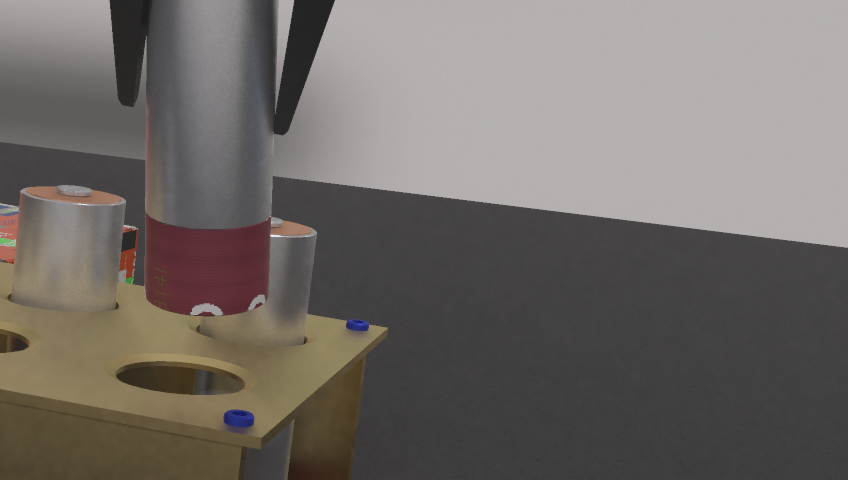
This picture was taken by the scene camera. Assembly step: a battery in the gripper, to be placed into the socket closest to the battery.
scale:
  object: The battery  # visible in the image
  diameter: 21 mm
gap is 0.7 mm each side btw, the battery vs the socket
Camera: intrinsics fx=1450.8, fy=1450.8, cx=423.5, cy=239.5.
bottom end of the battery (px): [206, 296]
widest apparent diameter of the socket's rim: 130 px
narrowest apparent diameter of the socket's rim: 34 px
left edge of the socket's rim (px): [116, 367]
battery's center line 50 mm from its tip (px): [213, 3]
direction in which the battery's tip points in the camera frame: [-0.07, 0.95, 0.30]
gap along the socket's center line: 14 mm
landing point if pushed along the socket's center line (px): [197, 377]
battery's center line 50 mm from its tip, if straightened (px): [238, 2]

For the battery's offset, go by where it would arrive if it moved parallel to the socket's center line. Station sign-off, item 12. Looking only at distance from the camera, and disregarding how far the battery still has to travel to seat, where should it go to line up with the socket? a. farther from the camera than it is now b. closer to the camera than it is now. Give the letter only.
a

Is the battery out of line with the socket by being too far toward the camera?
Yes

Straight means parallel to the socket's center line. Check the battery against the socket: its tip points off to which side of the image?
Right

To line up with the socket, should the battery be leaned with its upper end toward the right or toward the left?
Its upper end should be leaned toward the right.

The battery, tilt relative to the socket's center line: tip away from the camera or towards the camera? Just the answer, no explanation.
away

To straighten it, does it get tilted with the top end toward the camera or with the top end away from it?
Top away
